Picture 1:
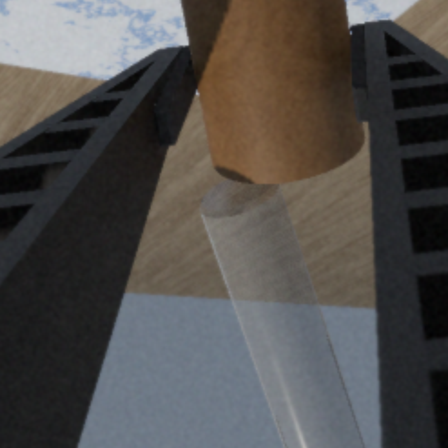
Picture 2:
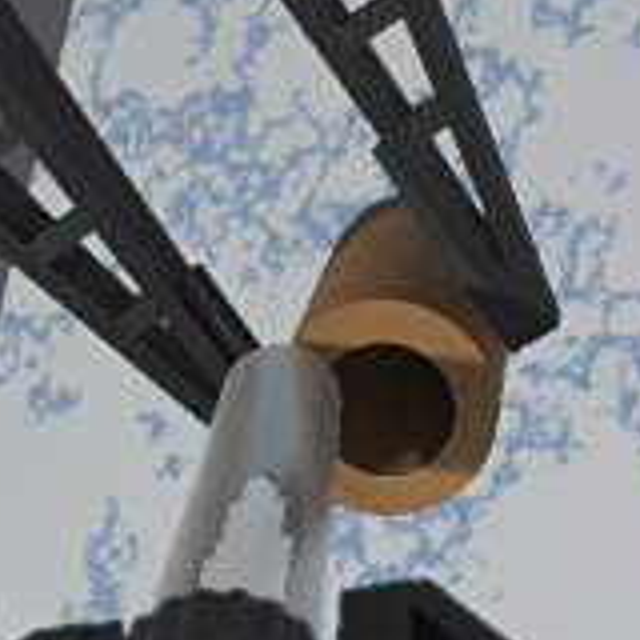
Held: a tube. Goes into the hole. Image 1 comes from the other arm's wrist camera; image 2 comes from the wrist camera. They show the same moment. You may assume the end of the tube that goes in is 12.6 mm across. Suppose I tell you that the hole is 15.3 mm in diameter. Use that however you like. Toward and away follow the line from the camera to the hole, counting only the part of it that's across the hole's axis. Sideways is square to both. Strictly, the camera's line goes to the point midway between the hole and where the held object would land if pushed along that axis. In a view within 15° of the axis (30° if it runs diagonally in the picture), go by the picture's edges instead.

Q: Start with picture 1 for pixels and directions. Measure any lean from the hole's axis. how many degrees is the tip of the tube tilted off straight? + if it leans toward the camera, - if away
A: -3.3°
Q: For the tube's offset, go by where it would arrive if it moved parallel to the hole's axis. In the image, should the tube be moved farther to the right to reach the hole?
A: Yes
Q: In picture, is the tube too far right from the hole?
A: No
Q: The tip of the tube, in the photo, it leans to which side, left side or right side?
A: left
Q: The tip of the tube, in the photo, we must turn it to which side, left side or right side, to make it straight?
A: right
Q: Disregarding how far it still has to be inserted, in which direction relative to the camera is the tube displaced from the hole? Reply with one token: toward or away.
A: toward
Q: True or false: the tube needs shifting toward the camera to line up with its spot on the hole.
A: False
